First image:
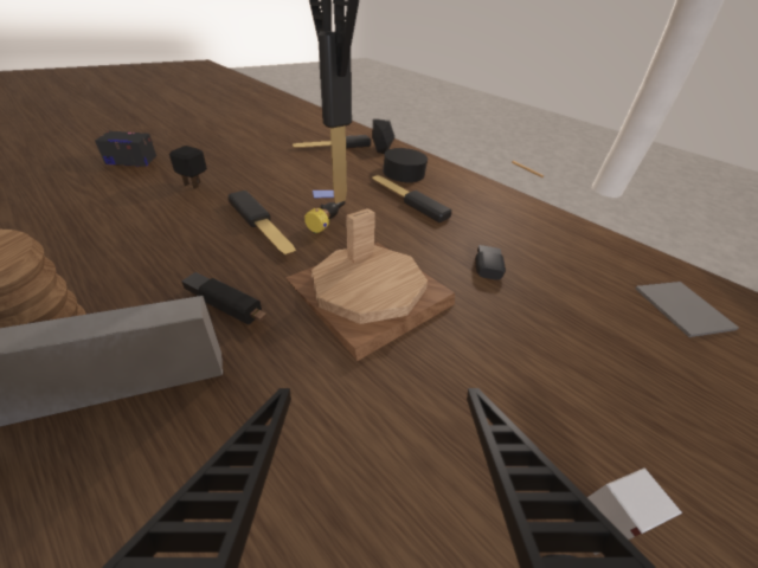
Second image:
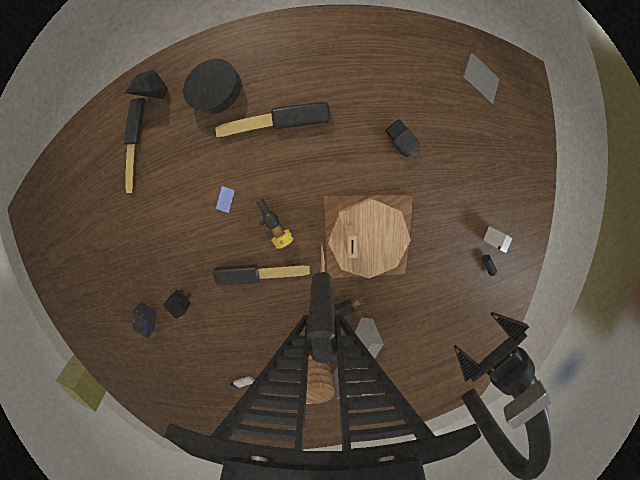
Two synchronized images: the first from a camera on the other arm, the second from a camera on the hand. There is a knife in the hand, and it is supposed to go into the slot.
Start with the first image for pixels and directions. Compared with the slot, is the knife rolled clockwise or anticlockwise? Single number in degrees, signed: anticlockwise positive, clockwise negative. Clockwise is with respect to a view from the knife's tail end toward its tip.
+5
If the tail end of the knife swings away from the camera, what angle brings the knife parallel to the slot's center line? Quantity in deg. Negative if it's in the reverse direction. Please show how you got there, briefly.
If it were straight, the knife would be seen about 66° from end-on
It's seen about 66° from end-on
Its tail end leans 66 - 66 = 0°
=> 0
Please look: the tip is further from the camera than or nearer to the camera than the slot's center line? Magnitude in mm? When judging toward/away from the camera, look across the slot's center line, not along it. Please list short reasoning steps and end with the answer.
The first image: tip at [340, 201], slot at [360, 213]
The second image: tip at [322, 249], slot at [352, 247]
Let g be the gap along the axis, d the offset away from the first image's camera, and s the offset to the right in the first image
s ≈ -16.6 mm
In the first image it looks 10.0 mm out along the axis: 0.9 g + 0.43 d + 0.01 s = 10.0
In the second image it looks -6.0 mm out along the axis: 0.4 g - 0.72 d - 0.57 s = -6.0
Solving: g = 0.8 mm, d = 21.9 mm
=> 21.9 mm further
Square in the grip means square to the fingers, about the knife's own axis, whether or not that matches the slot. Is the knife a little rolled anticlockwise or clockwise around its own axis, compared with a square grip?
anticlockwise
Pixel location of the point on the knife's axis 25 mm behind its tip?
[339, 172]
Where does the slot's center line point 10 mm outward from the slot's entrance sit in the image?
[360, 202]
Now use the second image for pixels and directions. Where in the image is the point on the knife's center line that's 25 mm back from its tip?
[322, 261]
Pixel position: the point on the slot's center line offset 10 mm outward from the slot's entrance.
[353, 251]
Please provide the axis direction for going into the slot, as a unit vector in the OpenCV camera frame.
[0.00, -0.40, 0.92]
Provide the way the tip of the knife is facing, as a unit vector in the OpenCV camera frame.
[0.00, -0.40, 0.92]
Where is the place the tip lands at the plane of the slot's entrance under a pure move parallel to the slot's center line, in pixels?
[322, 249]
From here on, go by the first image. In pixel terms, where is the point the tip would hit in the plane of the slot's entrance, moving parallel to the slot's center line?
[340, 202]
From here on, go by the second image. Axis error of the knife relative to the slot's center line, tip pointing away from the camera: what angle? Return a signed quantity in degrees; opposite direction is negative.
0
